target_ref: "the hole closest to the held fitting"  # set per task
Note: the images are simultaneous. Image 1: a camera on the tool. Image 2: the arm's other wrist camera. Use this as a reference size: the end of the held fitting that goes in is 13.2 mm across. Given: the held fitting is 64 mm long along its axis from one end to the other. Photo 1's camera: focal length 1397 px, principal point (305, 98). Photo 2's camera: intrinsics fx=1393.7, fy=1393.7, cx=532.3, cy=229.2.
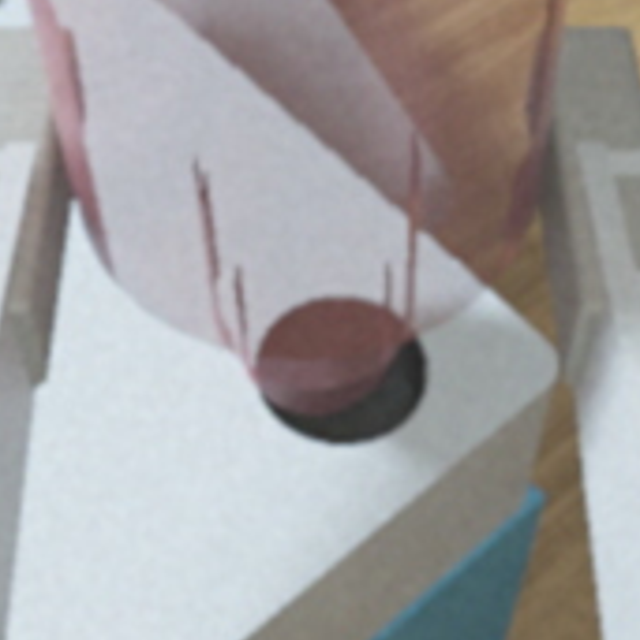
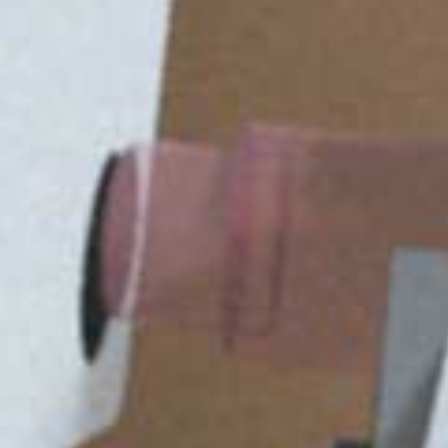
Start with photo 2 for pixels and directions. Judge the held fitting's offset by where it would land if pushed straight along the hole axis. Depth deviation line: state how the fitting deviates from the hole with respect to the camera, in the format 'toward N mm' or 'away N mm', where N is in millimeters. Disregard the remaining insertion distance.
toward 1 mm
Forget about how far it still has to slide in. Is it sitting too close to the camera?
Yes
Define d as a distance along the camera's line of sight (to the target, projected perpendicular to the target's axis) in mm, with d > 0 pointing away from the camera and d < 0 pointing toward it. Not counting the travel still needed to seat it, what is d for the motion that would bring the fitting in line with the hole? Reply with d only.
1
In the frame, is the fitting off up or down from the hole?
up
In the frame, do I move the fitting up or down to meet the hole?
down
